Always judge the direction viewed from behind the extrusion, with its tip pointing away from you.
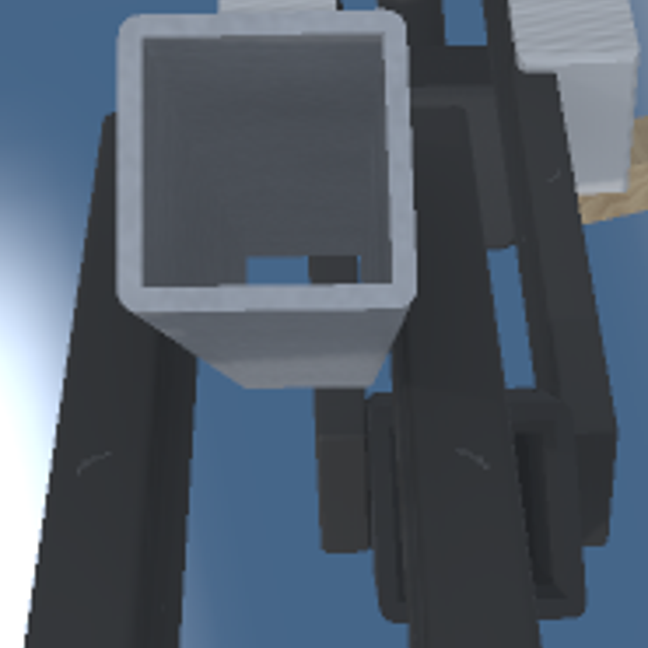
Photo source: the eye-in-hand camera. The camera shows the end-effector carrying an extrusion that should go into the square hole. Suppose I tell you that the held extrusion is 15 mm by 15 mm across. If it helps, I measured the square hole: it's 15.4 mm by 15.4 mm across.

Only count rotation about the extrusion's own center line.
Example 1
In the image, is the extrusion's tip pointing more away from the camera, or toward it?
Away
